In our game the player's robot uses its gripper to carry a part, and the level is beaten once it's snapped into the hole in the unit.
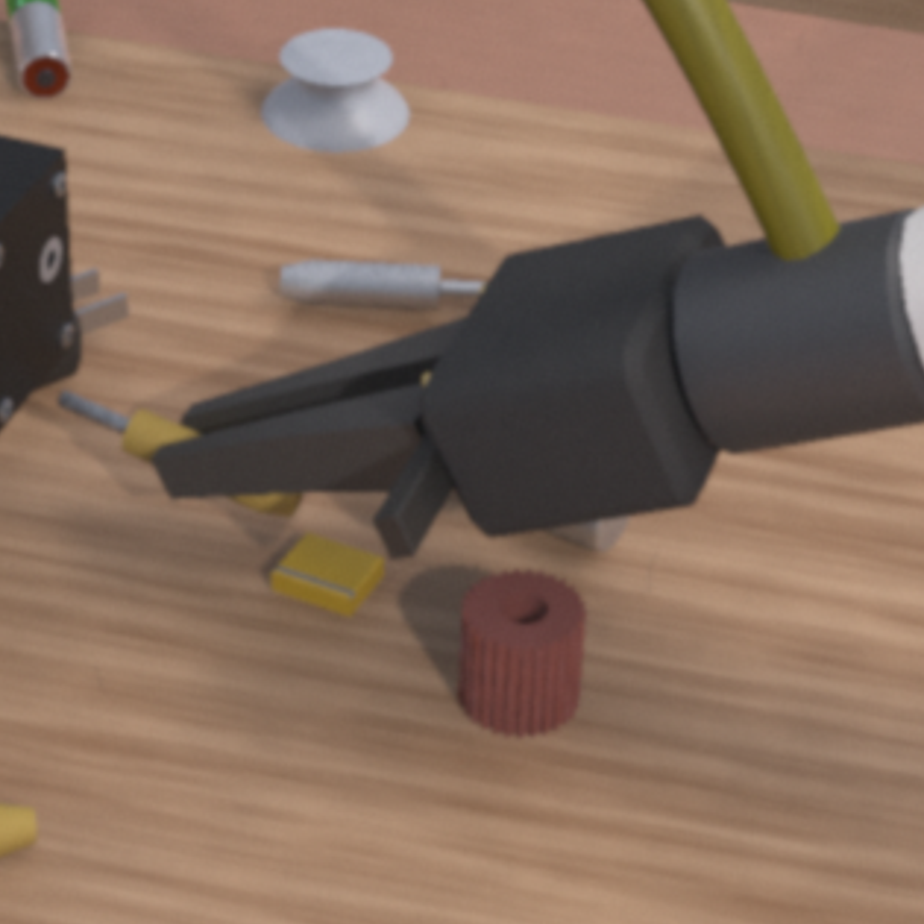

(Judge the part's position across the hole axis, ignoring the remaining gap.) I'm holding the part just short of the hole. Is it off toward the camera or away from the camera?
It's off away from the camera.
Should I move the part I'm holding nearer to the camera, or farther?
I should move it nearer.
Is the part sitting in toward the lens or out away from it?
out
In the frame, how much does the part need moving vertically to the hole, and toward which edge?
28 mm, toward the top edge
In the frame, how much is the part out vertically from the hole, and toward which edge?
28 mm, toward the bottom edge
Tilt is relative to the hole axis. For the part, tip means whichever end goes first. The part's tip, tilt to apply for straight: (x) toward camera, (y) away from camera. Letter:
y
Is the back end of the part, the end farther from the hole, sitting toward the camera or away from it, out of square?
Away from it
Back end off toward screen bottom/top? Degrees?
Toward screen bottom, 10°
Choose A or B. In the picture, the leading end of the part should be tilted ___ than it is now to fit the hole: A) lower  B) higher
A
